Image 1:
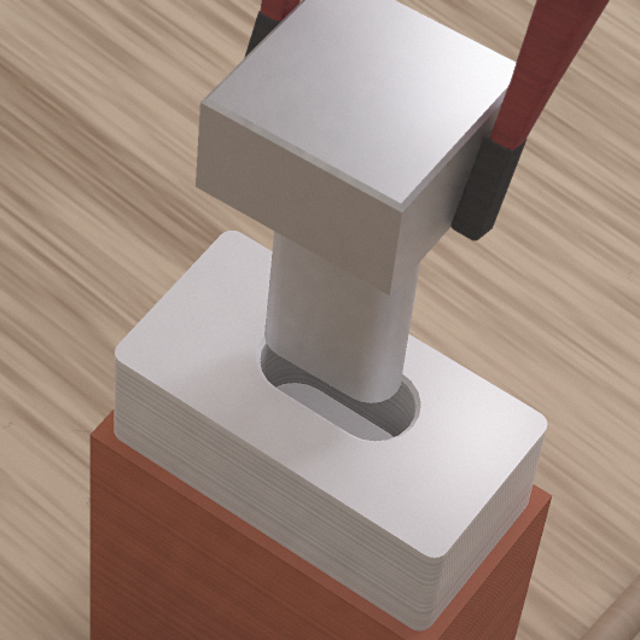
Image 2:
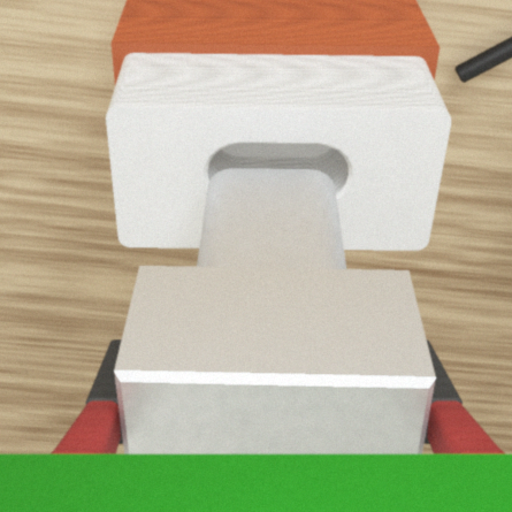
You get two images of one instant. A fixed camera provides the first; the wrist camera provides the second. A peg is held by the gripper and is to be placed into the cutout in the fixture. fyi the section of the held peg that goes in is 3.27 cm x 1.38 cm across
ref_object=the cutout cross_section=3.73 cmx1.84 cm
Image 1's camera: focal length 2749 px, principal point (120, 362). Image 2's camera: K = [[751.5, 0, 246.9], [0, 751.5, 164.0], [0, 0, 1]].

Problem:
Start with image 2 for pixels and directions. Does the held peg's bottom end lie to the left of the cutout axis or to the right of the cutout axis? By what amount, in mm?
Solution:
2.0 mm left

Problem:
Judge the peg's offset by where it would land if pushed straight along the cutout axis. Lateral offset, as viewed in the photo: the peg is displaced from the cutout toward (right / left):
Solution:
Left

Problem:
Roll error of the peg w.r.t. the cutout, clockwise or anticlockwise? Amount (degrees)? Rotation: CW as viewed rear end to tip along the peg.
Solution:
1° anticlockwise

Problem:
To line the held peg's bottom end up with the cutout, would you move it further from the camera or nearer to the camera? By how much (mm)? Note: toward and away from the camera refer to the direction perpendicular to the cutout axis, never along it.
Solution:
0.1 mm further

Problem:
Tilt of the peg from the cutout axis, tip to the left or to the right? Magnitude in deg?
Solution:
1° right

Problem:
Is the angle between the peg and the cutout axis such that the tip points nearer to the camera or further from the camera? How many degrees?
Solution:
3° further

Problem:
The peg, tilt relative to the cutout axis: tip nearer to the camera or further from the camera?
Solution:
further
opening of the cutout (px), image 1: (337, 380)
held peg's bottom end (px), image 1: (332, 356)
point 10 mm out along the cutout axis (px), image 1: (341, 354)
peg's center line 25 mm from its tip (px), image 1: (342, 282)
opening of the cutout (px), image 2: (278, 175)
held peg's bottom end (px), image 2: (271, 192)
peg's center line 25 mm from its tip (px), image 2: (271, 251)
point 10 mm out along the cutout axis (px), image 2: (279, 197)
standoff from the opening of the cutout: 7.6 mm
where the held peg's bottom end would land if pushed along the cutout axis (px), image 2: (270, 175)
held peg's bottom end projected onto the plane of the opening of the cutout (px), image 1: (330, 376)

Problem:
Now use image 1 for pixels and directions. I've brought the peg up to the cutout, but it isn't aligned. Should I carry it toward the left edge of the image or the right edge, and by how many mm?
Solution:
The right edge, 1.8 mm
